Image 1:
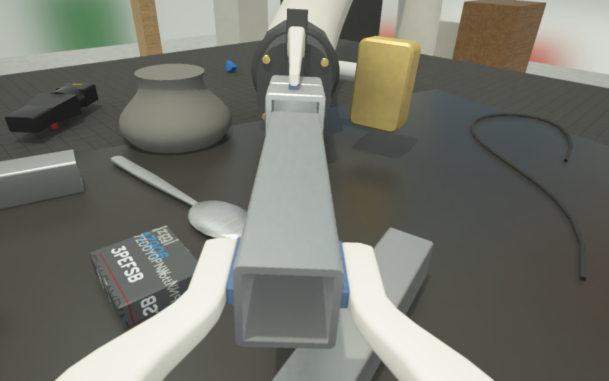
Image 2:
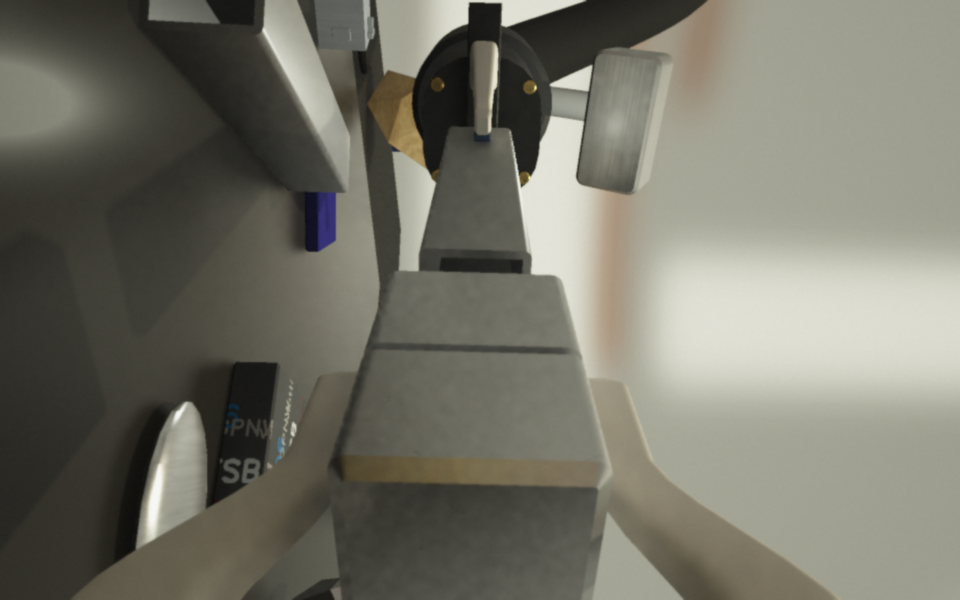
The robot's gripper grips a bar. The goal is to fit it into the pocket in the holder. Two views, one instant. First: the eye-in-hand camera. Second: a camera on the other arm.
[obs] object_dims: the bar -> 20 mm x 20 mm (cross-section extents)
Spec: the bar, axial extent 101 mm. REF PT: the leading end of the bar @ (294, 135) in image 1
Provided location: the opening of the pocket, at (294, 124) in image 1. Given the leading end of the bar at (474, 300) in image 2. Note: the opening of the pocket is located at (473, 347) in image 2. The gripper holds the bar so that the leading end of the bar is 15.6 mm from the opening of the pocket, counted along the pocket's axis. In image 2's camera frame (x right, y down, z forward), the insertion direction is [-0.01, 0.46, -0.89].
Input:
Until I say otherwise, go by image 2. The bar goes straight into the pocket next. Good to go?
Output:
Yes. It's lined up and straight, so slide it straight in.
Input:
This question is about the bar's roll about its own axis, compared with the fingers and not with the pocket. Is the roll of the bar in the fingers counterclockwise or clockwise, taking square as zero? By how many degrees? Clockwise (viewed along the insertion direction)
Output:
0 degrees
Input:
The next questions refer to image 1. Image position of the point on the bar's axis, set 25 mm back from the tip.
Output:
(293, 158)
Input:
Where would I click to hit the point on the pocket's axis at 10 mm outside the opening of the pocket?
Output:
(294, 131)
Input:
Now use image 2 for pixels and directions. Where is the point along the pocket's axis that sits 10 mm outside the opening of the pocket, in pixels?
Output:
(474, 317)
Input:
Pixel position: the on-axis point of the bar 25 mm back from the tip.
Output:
(475, 247)
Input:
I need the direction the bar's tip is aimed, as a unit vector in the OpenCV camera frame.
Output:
[-0.01, 0.46, -0.89]
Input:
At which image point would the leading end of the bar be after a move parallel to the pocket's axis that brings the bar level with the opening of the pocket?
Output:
(472, 345)
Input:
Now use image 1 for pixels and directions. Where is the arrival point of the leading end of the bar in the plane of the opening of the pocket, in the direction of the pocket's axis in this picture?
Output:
(295, 124)
